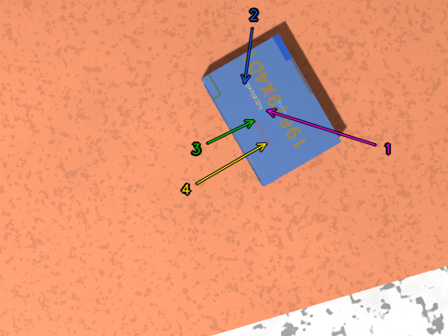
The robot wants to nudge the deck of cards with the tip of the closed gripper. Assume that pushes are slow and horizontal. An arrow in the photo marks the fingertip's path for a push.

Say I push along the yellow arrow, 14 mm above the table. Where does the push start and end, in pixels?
From (196, 183) to (265, 143)

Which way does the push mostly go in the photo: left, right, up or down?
right

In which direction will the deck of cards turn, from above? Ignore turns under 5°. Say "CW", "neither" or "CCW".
CCW
